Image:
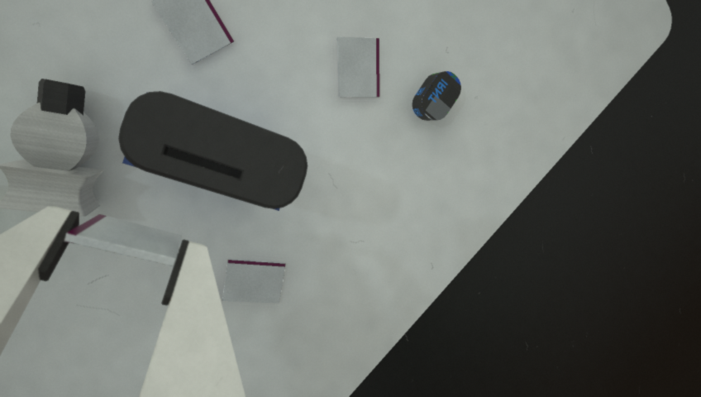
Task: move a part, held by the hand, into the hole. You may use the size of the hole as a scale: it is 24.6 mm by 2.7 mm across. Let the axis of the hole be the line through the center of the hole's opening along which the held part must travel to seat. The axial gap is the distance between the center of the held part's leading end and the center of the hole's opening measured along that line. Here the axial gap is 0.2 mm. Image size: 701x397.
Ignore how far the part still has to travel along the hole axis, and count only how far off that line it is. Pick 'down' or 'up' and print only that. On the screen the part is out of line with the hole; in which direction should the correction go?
up

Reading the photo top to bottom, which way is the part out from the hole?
Toward the bottom

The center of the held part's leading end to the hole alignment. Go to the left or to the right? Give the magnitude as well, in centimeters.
Right, 1.90 cm

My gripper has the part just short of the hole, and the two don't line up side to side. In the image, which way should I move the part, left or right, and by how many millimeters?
Right, 19.0 mm

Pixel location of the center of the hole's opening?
(203, 163)

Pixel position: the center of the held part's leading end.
(141, 228)

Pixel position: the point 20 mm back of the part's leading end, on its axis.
(130, 240)

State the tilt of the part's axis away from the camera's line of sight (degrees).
12 deg

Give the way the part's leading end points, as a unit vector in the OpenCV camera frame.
[-0.34, -0.10, 0.93]

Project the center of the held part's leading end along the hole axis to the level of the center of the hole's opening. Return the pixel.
(141, 228)

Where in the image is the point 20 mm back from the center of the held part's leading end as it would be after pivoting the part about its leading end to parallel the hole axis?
(130, 239)

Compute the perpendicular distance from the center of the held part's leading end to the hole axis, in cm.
2.77 cm
